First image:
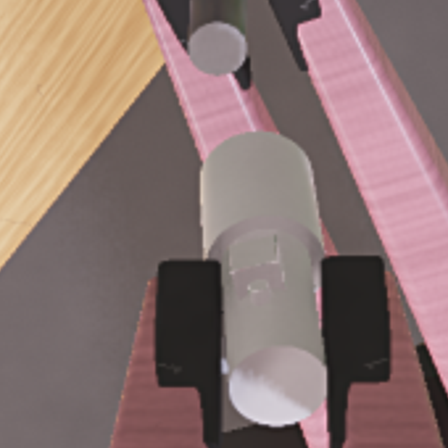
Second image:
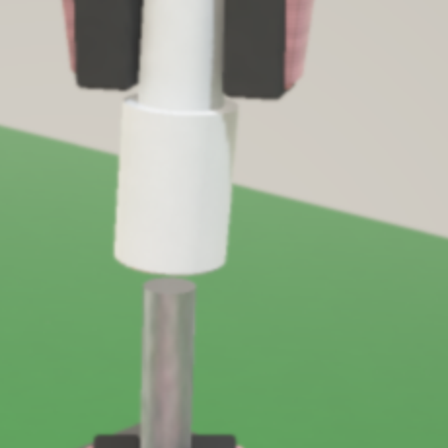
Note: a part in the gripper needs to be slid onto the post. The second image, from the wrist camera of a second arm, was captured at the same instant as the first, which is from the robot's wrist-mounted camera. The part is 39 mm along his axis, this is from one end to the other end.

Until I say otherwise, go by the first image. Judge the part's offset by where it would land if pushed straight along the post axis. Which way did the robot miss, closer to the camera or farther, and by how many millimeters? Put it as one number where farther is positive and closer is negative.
+12.7 mm
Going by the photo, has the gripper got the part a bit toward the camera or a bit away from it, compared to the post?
A bit away from the camera, 12.7 mm.
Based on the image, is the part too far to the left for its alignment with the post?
No
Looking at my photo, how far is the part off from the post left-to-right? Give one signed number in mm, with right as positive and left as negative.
+4.5 mm
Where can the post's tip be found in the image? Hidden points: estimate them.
[217, 49]
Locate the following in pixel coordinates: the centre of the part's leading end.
[255, 178]
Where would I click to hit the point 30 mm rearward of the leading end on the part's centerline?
[272, 330]
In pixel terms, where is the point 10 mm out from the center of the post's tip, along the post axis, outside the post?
[216, 90]
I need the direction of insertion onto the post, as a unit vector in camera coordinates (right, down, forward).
[0.02, -0.57, 0.82]
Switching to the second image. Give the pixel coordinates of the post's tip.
[169, 285]
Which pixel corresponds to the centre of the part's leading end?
[169, 258]
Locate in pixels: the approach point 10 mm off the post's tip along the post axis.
[171, 210]
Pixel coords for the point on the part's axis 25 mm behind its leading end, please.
[185, 42]
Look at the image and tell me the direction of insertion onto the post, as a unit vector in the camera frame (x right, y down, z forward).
[0.01, 0.91, 0.41]
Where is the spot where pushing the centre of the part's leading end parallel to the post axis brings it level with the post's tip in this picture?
[168, 320]
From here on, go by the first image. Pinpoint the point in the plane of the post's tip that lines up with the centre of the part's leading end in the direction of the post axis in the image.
[255, 145]
